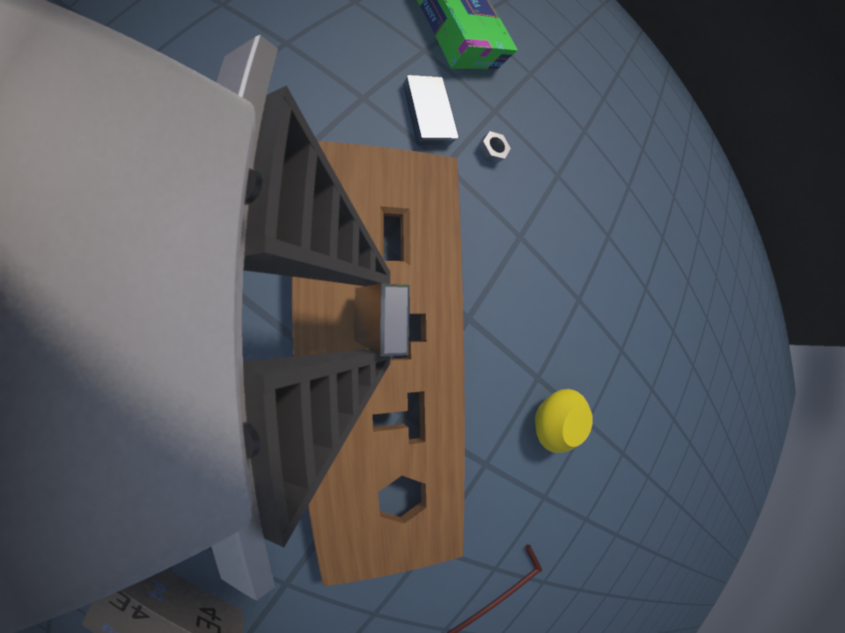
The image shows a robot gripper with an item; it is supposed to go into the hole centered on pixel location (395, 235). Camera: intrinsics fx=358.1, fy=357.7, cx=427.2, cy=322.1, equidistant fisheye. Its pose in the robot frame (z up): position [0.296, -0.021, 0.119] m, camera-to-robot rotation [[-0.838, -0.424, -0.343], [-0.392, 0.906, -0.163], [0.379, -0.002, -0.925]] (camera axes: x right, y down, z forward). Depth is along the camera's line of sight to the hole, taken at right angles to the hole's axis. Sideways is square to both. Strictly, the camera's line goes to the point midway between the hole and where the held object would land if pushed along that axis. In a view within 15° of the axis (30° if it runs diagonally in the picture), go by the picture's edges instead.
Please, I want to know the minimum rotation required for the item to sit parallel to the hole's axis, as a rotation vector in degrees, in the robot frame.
[3, 2, 0]

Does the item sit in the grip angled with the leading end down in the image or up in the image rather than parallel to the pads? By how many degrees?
up, 3.6°

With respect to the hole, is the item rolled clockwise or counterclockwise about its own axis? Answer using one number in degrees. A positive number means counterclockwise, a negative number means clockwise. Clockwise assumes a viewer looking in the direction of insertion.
-1.3

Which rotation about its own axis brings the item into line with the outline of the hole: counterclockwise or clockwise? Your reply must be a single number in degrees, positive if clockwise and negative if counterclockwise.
-1.3

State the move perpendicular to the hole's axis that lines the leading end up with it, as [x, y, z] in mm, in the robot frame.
[1.5, -30.3, 0.0]

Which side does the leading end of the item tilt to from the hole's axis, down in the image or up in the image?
up

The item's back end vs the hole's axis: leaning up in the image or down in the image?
down

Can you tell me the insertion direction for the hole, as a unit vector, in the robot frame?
[0.00, 0.00, -1.00]

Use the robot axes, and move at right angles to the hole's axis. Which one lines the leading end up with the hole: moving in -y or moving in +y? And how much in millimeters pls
-y, 30 mm

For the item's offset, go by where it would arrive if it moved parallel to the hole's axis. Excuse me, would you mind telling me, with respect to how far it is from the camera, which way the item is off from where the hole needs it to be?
Too near the camera

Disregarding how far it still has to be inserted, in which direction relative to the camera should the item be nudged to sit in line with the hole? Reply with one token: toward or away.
away

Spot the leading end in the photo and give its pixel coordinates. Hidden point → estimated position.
[364, 314]

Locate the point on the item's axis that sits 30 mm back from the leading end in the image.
[390, 319]

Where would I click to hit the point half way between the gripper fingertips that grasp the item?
[377, 317]

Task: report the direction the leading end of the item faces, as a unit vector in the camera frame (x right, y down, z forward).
[-0.38, -0.06, 0.92]

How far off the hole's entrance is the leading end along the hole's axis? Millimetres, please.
4 mm

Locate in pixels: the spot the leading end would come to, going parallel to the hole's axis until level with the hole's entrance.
[362, 314]

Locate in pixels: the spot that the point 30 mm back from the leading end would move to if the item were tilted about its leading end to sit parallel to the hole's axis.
[390, 311]

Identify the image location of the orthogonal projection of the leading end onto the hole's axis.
[398, 233]
